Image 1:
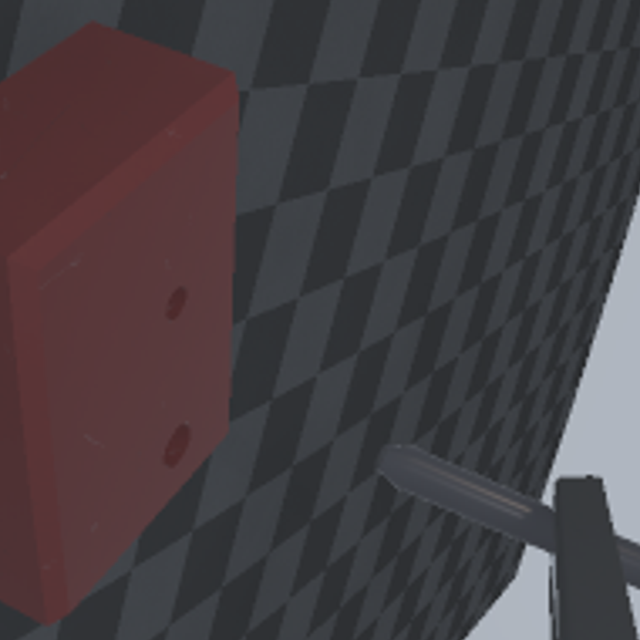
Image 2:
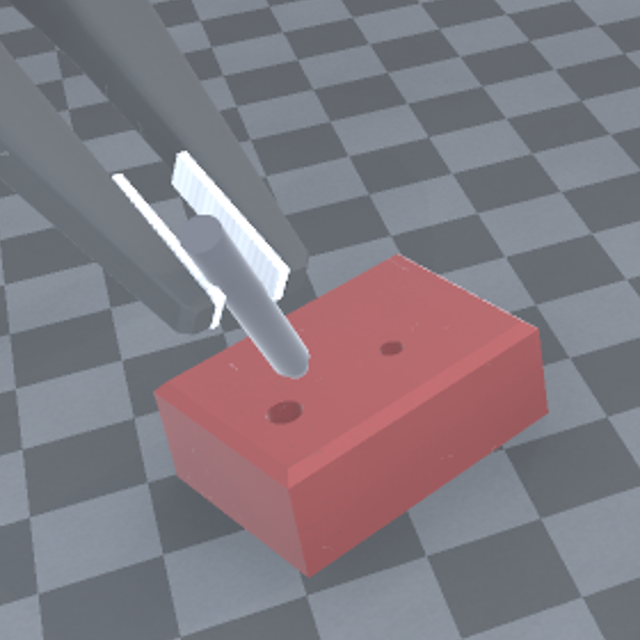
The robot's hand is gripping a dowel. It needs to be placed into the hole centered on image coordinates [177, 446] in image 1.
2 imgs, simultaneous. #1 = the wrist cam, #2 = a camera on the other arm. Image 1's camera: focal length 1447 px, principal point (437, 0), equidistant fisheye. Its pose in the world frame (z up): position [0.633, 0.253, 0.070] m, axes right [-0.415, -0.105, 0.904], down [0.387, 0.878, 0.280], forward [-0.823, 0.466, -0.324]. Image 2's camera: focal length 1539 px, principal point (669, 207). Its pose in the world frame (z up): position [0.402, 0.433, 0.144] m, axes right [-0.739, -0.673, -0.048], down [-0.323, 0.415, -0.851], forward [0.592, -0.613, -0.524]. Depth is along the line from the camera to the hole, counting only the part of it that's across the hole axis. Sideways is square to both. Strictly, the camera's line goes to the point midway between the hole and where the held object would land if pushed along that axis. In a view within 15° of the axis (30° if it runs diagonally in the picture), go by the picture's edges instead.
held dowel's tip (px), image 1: (381, 456)
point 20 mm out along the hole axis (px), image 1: (365, 529)
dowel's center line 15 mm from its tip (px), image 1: (512, 513)
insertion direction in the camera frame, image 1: [-0.90, -0.28, 0.32]
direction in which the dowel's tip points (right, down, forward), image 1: [-0.87, -0.46, -0.14]
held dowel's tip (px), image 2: (297, 367)
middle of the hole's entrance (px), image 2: (284, 412)
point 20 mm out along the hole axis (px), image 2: (256, 288)
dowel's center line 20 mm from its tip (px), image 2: (244, 295)
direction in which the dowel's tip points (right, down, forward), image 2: [0.08, 0.49, 0.87]
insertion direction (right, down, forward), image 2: [0.05, 0.85, 0.52]
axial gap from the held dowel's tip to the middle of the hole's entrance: 15.8 mm
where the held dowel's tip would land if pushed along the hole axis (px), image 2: (319, 467)
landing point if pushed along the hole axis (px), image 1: (243, 398)
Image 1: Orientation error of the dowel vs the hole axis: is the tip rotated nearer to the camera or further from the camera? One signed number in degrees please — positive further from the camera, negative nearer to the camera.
-29
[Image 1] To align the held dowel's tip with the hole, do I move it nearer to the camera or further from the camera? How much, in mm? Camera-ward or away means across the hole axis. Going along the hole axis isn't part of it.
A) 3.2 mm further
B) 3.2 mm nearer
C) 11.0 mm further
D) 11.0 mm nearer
D
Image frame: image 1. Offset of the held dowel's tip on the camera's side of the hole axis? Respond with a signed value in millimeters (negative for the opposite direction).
-11.0
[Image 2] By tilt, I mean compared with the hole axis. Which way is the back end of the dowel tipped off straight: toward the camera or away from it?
The back end is tipped toward the camera.
